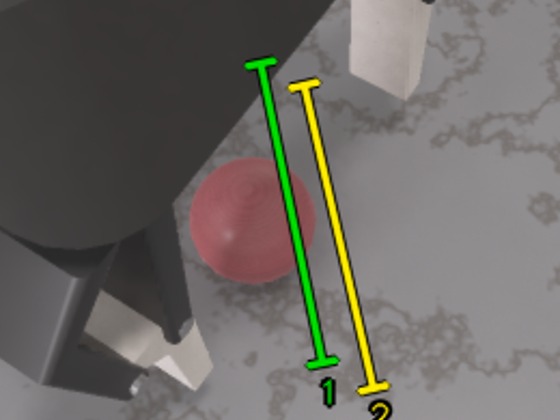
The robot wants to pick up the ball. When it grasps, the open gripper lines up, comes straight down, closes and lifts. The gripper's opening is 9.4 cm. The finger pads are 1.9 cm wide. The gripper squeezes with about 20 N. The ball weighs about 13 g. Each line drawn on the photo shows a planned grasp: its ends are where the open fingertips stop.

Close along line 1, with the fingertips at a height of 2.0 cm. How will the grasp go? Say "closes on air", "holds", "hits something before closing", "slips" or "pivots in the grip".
holds
